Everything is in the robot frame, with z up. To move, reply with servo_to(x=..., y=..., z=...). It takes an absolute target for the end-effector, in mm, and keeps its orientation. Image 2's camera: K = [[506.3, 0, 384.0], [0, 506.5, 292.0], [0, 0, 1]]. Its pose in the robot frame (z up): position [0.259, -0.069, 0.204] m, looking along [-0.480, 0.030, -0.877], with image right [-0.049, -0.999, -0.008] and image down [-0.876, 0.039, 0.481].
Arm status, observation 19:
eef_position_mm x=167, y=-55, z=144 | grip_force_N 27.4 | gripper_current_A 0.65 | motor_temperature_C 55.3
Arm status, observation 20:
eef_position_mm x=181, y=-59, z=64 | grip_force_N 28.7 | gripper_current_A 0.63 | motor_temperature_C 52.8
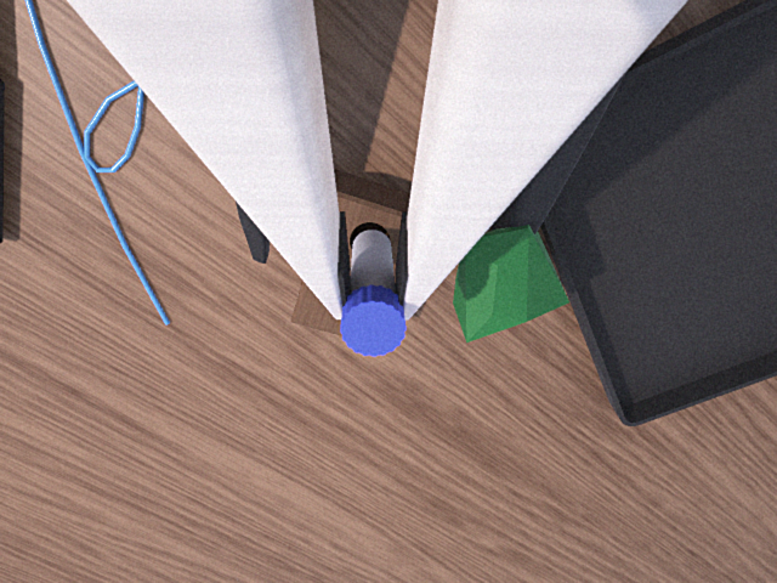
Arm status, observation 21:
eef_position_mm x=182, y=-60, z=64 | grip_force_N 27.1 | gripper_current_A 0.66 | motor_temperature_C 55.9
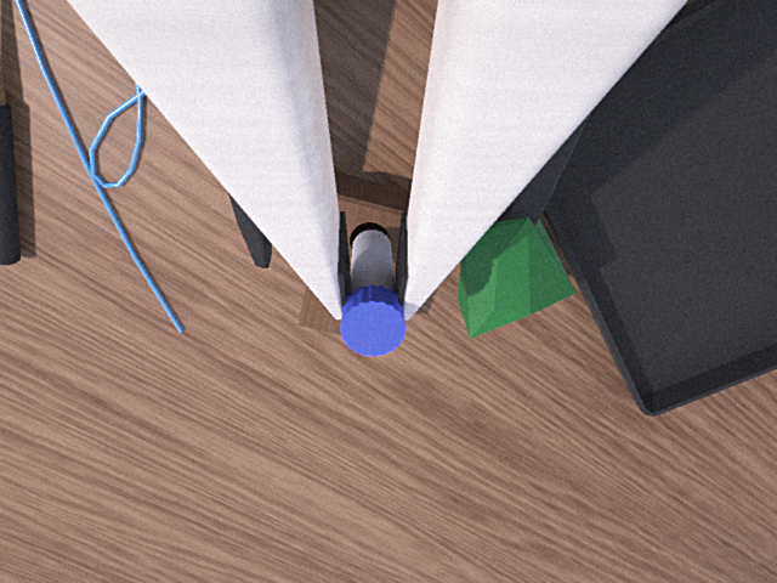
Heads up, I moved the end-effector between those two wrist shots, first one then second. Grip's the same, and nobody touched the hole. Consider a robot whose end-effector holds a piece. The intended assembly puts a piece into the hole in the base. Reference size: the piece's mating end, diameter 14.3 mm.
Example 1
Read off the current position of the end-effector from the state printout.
x=182, y=-60, z=64
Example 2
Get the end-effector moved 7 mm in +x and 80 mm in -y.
servo_to(x=189, y=-140, z=64)
